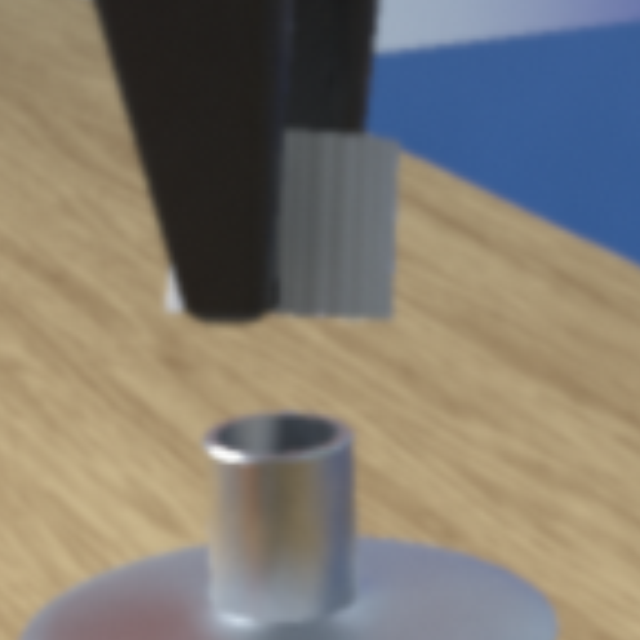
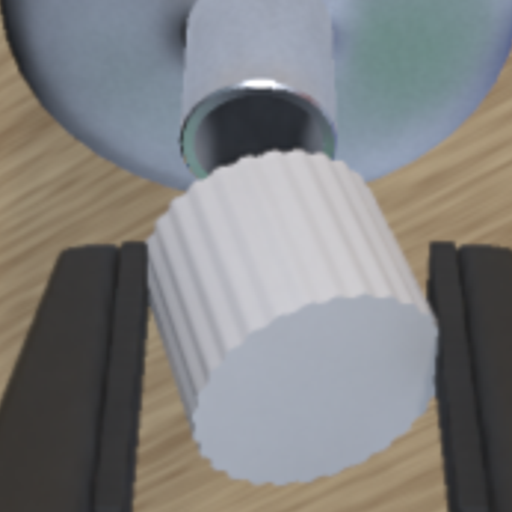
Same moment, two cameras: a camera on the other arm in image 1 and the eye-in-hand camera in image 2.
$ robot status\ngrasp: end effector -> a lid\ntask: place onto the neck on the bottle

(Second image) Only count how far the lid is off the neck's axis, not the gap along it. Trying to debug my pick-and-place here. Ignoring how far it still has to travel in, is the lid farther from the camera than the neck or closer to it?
Farther
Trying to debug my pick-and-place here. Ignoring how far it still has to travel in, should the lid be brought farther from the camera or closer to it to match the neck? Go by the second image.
Closer
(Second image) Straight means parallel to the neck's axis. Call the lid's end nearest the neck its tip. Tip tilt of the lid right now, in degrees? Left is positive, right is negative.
+17°
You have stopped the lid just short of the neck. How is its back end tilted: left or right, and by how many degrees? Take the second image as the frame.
Right, 17°
